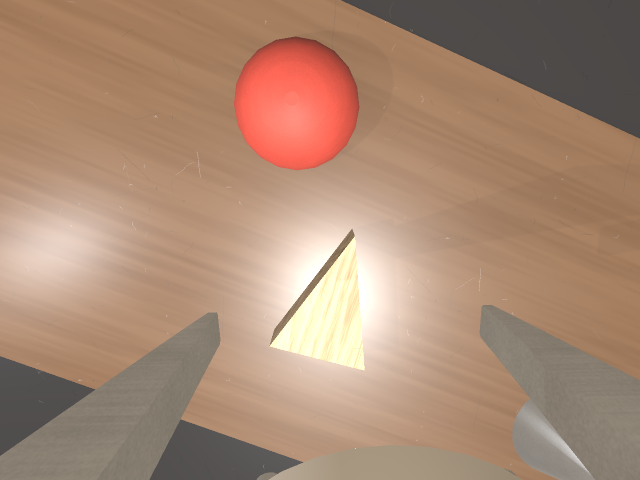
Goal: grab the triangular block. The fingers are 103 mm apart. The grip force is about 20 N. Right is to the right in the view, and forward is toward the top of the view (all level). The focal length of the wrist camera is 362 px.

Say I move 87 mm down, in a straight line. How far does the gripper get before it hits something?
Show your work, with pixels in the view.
Path of the gripper's tip: (348, 323) to (339, 259)
Height above the table: 61 mm to -26 mm
After 61 mm, a finger hits the table at (434, 260).
Answer: About 61 mm

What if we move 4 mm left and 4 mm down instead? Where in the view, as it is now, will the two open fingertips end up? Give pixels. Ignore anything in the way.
(213, 321) and (466, 315)

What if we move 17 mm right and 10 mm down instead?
(265, 315) and (510, 308)
